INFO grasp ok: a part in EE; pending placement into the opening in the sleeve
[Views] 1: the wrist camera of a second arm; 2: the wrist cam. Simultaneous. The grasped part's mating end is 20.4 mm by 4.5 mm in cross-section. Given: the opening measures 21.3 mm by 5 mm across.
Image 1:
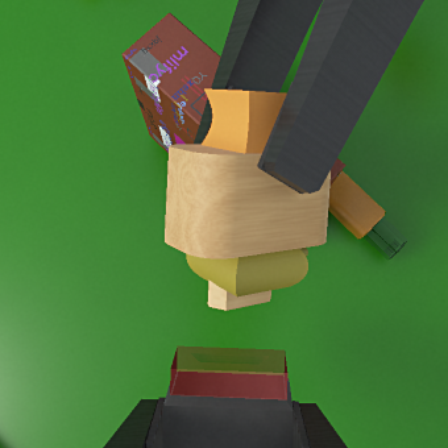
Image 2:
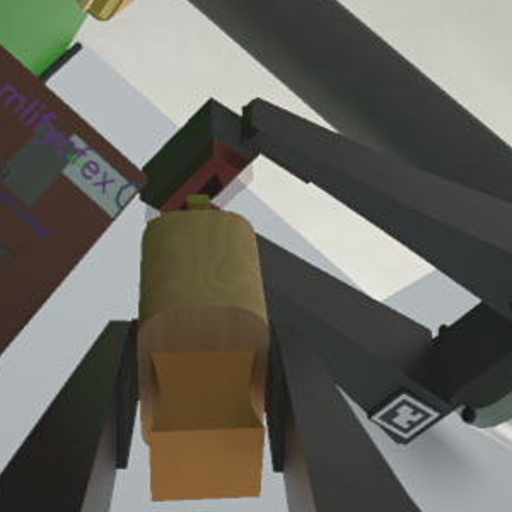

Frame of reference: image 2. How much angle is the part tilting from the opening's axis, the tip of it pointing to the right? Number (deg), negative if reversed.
-2

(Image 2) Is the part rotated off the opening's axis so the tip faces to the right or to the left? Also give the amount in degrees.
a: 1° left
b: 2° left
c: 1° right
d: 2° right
b

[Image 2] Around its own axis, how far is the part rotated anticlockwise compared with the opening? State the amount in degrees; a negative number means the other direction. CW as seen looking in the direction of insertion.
38

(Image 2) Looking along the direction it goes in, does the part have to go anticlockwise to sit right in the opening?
No

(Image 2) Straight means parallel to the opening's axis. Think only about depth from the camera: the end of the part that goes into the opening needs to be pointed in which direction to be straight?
Toward the camera

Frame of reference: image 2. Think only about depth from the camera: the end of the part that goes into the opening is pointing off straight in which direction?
Away from the camera

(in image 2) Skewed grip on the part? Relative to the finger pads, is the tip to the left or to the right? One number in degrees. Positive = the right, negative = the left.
-3

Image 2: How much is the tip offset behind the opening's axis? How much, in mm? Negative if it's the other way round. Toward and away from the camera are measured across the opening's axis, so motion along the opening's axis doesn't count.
-4.9

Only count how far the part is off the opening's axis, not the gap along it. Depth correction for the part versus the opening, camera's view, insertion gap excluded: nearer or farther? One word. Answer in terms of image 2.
farther
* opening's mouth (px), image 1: [229, 358]
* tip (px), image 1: [243, 303]
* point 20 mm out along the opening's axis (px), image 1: [231, 284]
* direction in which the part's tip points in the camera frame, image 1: [-0.06, 1.00, 0.07]
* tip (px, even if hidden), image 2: [195, 227]
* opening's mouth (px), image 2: [198, 201]
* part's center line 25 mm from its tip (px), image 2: [199, 313]
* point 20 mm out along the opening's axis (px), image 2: [199, 262]
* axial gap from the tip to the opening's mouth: 13.8 mm
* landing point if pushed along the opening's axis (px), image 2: [195, 187]
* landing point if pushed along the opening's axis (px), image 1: [242, 353]
